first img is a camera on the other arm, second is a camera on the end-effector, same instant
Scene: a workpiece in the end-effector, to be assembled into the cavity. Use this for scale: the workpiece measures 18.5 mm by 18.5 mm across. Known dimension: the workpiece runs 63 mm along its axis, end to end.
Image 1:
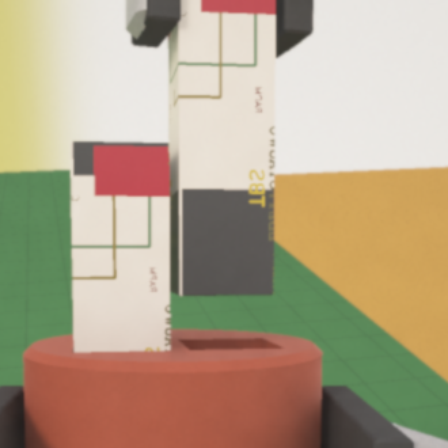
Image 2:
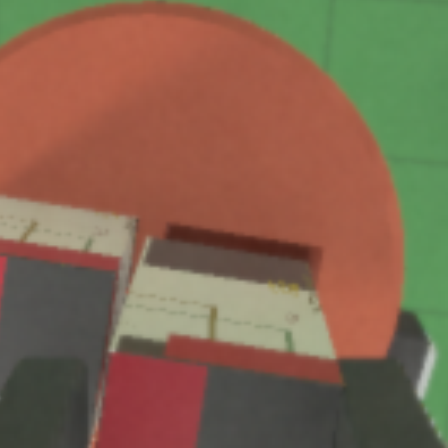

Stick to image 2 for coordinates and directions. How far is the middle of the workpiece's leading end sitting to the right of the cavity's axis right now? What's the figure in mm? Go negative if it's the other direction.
-2
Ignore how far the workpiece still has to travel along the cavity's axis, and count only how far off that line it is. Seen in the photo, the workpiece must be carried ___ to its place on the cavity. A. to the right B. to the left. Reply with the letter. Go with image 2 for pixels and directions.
A
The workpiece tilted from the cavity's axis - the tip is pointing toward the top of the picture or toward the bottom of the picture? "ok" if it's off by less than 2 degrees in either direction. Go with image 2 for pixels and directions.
ok
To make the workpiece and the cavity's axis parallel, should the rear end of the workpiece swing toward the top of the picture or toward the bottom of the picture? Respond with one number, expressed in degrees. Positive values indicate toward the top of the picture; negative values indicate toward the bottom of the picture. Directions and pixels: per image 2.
0
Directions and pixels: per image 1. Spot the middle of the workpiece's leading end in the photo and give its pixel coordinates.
(218, 293)
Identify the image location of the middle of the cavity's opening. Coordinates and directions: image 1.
(228, 343)
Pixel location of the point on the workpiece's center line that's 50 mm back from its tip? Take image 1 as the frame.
(218, 44)
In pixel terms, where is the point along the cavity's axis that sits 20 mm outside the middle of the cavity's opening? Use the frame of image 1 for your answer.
(228, 247)
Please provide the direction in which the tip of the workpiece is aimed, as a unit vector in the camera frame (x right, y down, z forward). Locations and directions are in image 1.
[0.01, 1.00, 0.09]
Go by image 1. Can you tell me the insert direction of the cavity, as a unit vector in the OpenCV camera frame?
[0.00, 1.00, 0.09]
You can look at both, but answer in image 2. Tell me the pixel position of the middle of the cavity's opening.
(232, 313)
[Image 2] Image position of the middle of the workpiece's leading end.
(214, 328)
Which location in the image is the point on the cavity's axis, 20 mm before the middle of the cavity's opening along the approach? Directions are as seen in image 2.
(234, 346)
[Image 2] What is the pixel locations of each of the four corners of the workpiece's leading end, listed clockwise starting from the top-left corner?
(147, 236), (307, 261), (281, 419), (123, 394)
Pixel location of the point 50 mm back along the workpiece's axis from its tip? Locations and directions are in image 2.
(210, 440)
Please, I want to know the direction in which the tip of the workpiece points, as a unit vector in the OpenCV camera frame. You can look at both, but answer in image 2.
[0.02, -0.11, 0.99]
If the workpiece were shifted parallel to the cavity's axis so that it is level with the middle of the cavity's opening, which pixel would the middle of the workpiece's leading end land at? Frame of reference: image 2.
(215, 311)
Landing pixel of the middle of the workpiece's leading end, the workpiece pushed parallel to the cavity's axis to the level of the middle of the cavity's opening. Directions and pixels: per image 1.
(218, 344)
